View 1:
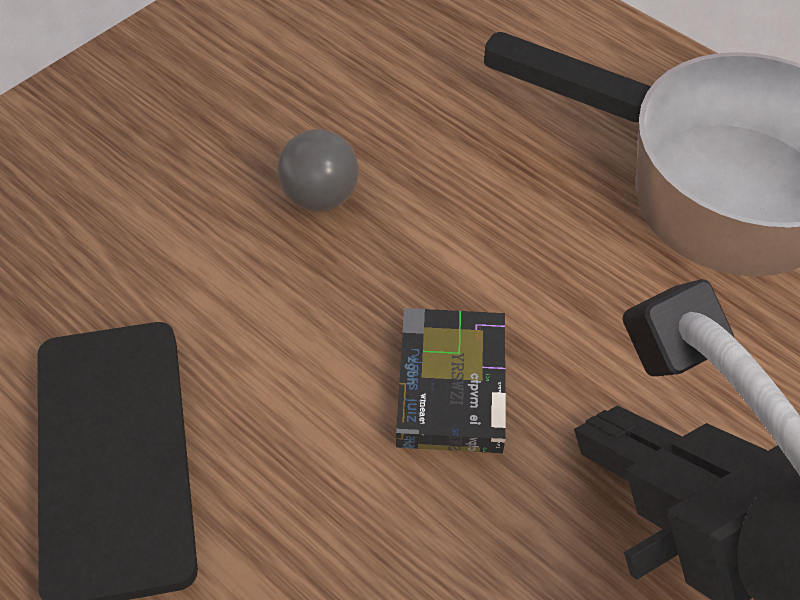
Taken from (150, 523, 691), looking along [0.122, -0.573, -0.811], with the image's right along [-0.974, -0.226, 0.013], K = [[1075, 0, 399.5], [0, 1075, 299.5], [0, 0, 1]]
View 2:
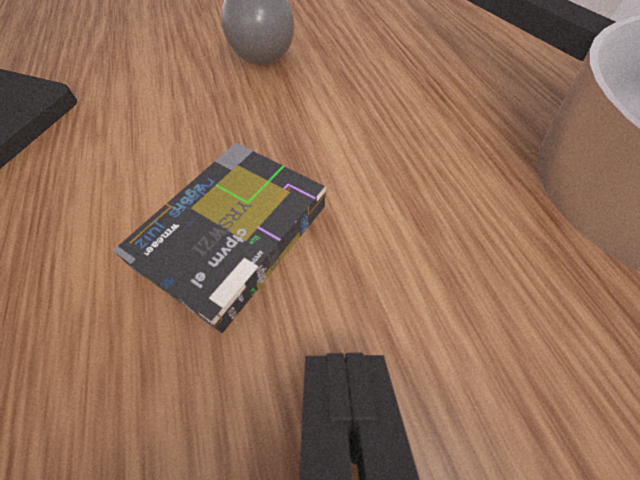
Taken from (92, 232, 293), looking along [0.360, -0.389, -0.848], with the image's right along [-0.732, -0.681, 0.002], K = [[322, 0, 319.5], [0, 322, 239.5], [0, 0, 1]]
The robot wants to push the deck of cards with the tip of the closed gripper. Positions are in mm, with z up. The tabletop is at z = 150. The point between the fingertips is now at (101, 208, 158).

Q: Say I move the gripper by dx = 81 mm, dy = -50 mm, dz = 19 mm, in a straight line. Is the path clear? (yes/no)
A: no
